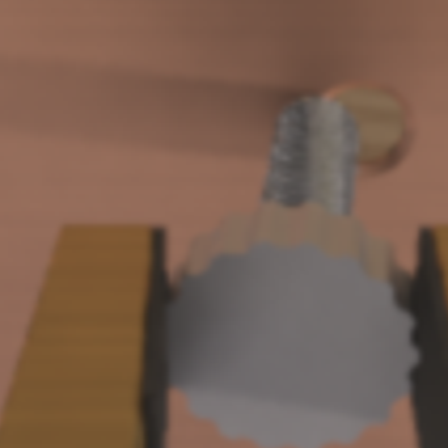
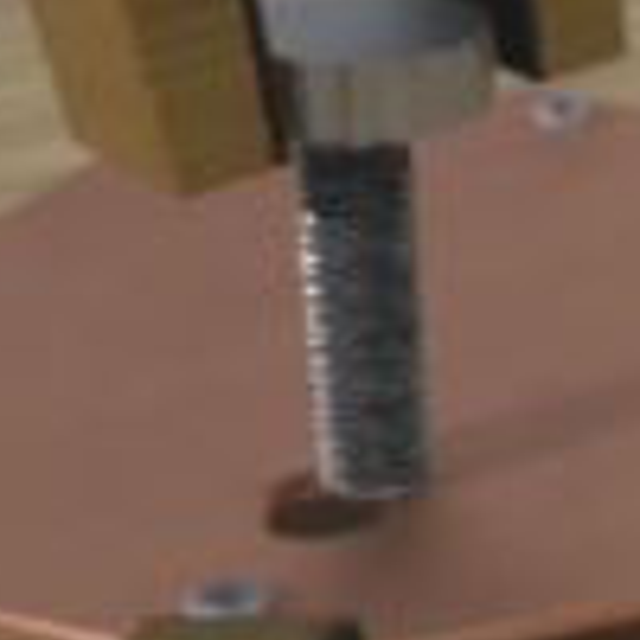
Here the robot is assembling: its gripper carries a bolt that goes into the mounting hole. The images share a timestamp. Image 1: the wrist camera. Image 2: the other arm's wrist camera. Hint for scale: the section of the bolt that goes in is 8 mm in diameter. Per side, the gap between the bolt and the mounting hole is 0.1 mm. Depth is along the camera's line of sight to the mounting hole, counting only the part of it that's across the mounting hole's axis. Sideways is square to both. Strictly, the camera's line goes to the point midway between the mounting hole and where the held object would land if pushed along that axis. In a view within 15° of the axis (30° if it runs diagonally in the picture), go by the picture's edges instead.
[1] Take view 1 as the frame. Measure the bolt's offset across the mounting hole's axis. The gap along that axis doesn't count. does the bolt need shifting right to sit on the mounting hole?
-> yes
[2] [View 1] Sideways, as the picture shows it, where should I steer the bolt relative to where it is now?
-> Further right
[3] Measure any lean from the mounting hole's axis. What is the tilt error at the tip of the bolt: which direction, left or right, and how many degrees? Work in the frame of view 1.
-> Right, 6.3°
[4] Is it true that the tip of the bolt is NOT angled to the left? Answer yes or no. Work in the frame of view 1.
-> yes
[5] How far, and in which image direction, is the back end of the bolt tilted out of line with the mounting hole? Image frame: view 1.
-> 6.3° to the left
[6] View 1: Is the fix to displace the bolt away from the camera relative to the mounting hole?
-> Yes
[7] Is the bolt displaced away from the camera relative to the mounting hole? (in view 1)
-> No
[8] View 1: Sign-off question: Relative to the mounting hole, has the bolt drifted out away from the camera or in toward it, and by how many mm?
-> In toward the camera, 0.7 mm
